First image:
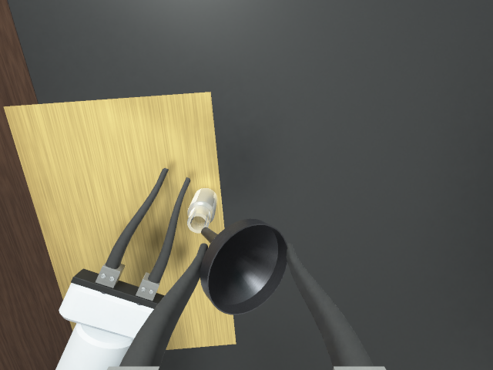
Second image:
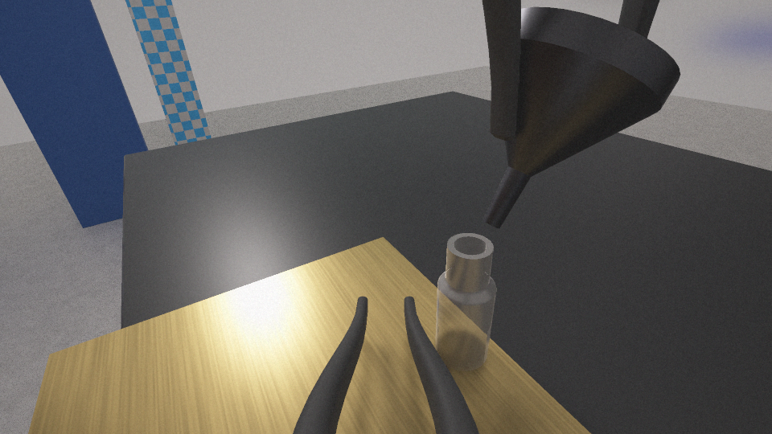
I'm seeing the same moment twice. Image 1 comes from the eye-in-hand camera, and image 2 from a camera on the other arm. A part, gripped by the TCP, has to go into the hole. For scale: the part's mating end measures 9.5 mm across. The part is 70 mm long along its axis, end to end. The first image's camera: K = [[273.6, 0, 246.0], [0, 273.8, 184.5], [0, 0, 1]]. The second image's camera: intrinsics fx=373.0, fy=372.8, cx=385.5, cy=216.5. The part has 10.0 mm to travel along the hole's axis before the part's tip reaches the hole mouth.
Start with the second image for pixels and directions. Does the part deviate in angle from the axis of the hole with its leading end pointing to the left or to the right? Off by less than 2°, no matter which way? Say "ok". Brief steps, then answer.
Leading end at (491, 224)
50 mm back along its center line: (554, 106)
If it were straight, that would be at (505, 98)
The difference has a component of 54.7 px to the right
At about 2.98 px/mm, that's 54.7 / 2.98 = 18.4 mm
Its back end leans asin(18.4 / 50) = 22° that way, so its leading end points to the left
Answer: Left

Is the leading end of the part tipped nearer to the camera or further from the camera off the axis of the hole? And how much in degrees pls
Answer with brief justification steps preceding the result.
If it were straight, the part would be seen about 59° from end-on
It's seen about 82° from end-on
Its back end leans 82 - 59 = 23° further from the camera, so its leading end points nearer to the camera
Answer: Nearer, 23°

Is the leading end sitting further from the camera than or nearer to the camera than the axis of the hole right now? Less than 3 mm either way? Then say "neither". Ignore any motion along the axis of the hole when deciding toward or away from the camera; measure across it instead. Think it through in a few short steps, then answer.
The second image: leading end at (491, 224), hole at (470, 245)
The first image: leading end at (205, 231), hole at (198, 223)
Let g be the gap along the axis, d the offset away from the second image's camera, and s the offset to the right in the second image
s ≈ 7.4 mm
In the second image it looks 9.4 mm out along the axis: 0.82 g + 0.57 d - 0.02 s = 9.4
In the first image it looks 4.9 mm out along the axis: 0.43 g - 0.84 d + 0.34 s = 4.9
Solving: g = 10.0 mm, d = 2.3 mm
Answer: neither

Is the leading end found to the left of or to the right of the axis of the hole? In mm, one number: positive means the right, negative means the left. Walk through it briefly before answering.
Leading end at (491, 224), hole at (470, 245)
Gap along the axis ≈ 10.0 mm
Pushed straight in, it lands at (488, 244)
Its miss has a component of 18.3 px to the right
Scale that way ≈ 2.46 px/mm
Offset = 18.3 / 2.46 = 7.4 mm
Answer: +7.4
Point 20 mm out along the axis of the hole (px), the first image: (194, 233)
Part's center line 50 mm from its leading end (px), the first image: (235, 256)
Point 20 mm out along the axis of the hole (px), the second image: (473, 203)
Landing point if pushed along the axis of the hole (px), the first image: (206, 226)

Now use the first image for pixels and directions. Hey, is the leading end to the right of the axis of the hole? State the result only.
Yes

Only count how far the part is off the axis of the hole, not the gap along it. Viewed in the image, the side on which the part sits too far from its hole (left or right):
Right

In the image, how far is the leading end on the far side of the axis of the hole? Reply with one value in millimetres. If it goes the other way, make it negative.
+0.9

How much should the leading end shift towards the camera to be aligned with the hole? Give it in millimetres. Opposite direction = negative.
+0.9
